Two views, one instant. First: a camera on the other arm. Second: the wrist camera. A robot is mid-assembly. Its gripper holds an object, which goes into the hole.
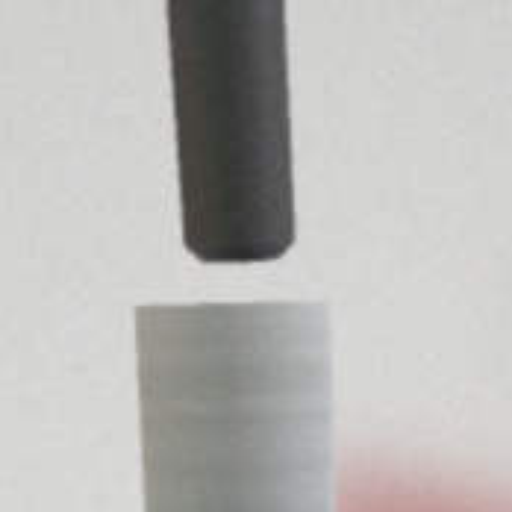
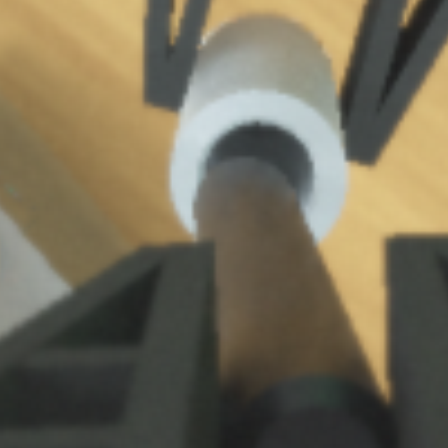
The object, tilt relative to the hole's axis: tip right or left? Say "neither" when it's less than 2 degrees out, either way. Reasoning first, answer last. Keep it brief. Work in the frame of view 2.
Tip at (244, 206)
50 mm back along its center line: (280, 335)
If it were straight, that would be at (232, 411)
The difference has a component of 49.0 px right
At about 17.63 px/mm, that's 49.0 / 17.63 = 2.8 mm
Its back end leans asin(2.8 / 50) = 3° that way, so its tip points left
Final answer: left

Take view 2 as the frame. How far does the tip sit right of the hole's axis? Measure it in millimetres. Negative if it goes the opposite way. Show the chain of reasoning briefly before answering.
Tip at (244, 206), hole at (258, 178)
Gap along the axis ≈ 3.0 mm
Pushed straight in, it lands at (244, 197)
Its miss has a component of 14.5 px left
Scale that way ≈ 12.66 px/mm
Offset = 14.5 / 12.66 = 1.1 mm
Final answer: -1.1

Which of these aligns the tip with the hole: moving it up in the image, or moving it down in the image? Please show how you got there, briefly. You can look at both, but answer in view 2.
Tip at (244, 206), hole at (258, 178)
Gap along the axis ≈ 3.0 mm
Pushed straight in, it lands at (244, 197)
Its miss has a component of 19.0 px down in the image
Scale that way ≈ 12.38 px/mm
Offset = 19.0 / 12.38 = 1.5 mm
Final answer: up

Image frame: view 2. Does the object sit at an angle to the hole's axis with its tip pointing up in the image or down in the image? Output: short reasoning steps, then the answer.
Tip at (244, 206)
50 mm back along its center line: (280, 335)
If it were straight, that would be at (232, 411)
The difference has a component of 73.7 px up in the image
At about 16.78 px/mm, that's 73.7 / 16.78 = 4.4 mm
Its back end leans asin(4.4 / 50) = 5° that way, so its tip points down in the image
Final answer: down
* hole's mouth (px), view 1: (233, 303)
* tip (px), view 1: (240, 260)
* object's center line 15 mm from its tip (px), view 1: (227, 31)
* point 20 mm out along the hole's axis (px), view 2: (256, 241)
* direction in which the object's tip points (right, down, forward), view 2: [-0.09, -0.24, 0.97]
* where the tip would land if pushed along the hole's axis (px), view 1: (242, 303)

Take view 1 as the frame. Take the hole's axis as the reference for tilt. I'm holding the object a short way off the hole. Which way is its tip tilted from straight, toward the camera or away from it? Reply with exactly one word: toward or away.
away

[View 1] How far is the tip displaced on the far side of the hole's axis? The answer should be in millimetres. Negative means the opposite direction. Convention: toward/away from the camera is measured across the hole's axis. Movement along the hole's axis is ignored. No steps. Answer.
1.8

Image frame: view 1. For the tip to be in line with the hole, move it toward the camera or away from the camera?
toward
